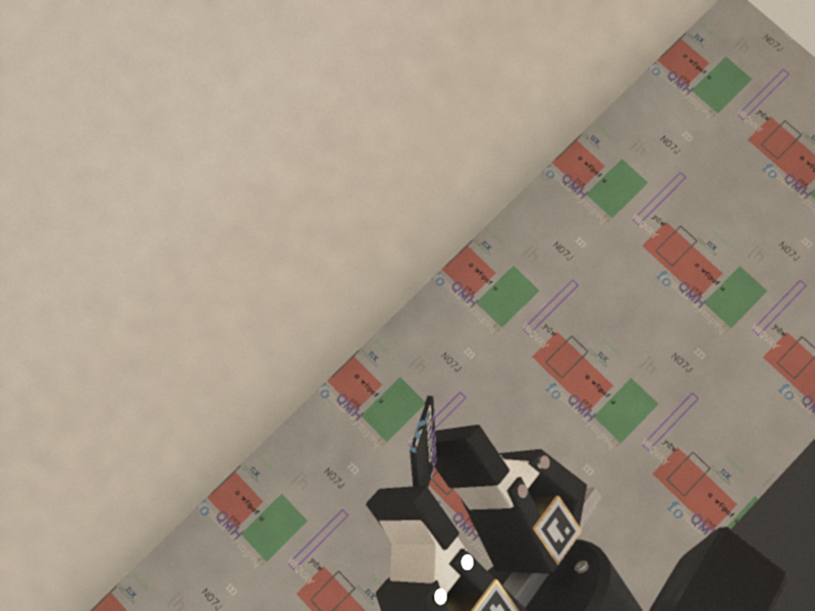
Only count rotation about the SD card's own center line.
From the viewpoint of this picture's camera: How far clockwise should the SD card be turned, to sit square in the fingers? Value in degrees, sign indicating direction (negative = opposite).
22
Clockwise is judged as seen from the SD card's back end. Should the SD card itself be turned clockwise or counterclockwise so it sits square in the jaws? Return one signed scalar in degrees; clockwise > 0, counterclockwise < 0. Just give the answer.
-22
